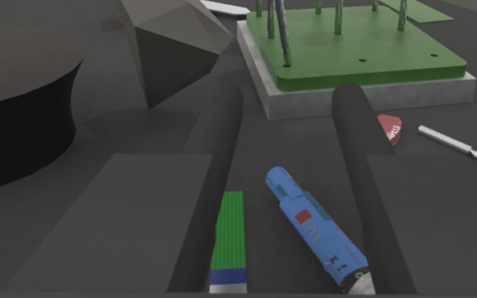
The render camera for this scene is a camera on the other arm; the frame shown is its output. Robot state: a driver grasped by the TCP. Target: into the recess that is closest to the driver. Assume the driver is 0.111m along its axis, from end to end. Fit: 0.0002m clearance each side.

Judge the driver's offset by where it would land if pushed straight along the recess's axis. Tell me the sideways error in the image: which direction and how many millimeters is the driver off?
Right, 1 mm
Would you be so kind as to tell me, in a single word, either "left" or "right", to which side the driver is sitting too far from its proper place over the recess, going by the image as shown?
right
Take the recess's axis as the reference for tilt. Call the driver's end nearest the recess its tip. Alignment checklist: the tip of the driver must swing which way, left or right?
left
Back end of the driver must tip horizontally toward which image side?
Right
